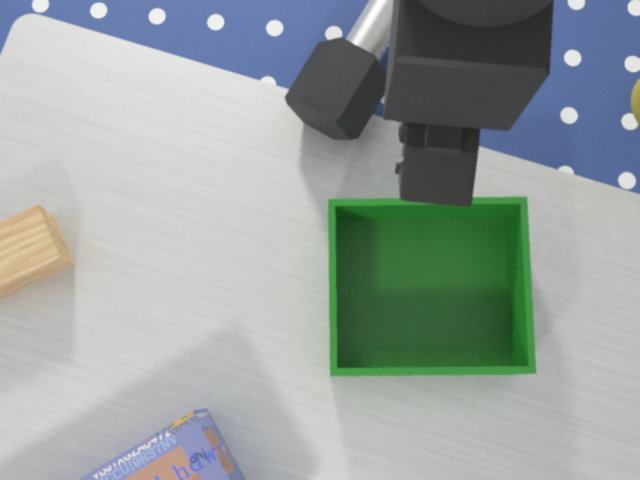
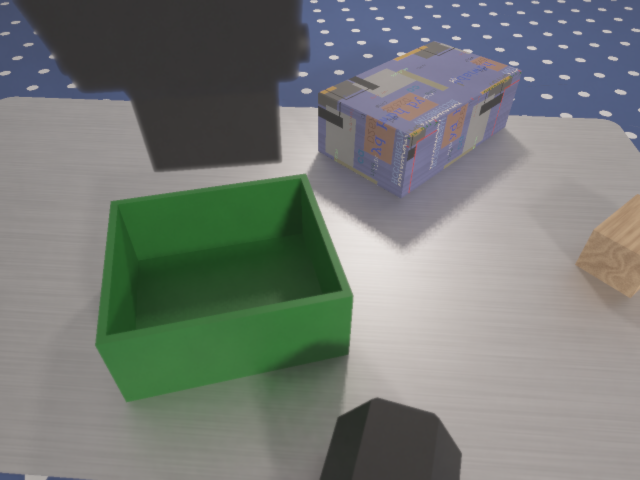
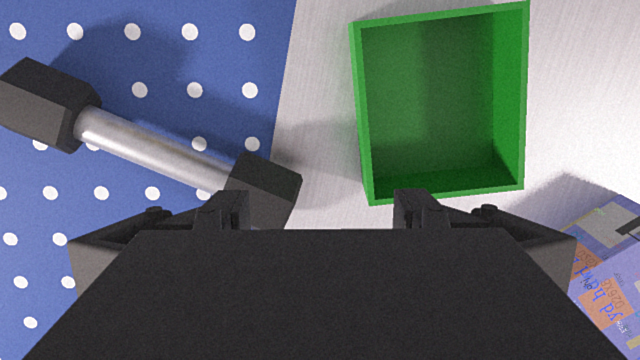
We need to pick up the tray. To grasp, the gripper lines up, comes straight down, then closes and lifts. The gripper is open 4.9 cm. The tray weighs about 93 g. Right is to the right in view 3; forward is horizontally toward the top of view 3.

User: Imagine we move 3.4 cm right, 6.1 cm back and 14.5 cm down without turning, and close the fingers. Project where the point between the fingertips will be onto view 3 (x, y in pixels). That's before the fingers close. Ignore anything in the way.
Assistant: (368, 217)

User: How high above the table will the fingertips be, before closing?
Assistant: 2.1 cm

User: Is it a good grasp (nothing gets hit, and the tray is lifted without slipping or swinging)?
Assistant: No.
